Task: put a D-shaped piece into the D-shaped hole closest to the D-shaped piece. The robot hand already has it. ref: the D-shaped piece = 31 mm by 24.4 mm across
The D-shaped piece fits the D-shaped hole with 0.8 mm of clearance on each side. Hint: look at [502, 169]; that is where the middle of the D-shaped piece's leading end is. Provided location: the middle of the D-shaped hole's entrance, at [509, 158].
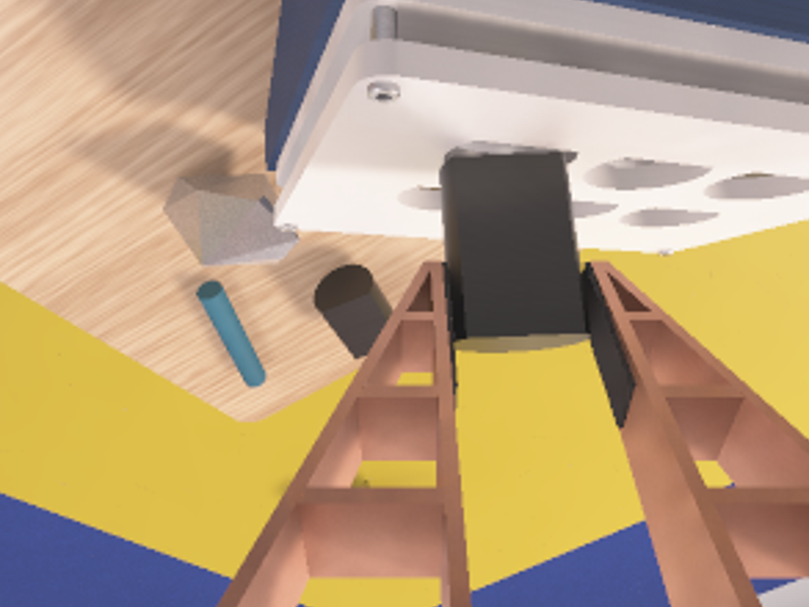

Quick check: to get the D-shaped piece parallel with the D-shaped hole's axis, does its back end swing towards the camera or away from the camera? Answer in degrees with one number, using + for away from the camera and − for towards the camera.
6
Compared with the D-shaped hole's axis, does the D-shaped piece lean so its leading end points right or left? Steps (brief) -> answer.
Leading end at [502, 169]
30 mm back along its center line: [514, 288]
If it were straight, that would be at [506, 291]
The difference has a component of 8.1 px right
At about 4.35 px/mm, that's 8.1 / 4.35 = 1.9 mm
Its back end leans asin(1.9 / 30) = 4° that way, so its leading end points left
=> left
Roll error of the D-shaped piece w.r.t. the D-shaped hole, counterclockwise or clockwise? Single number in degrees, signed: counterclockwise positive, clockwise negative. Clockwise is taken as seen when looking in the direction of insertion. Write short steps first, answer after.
Across its leading end, its midline runs from [439, 172] to [564, 166]
Matched to the D-shaped hole, that would run from [443, 164] to [557, 174]
So it's rolled about 18° counterclockwise
=> 18
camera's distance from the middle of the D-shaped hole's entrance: 16.3 cm
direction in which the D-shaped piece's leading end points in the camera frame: [-0.04, -0.94, 0.33]
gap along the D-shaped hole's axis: 2.7 mm
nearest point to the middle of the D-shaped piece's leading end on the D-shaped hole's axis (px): [510, 169]
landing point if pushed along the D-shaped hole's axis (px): [501, 158]
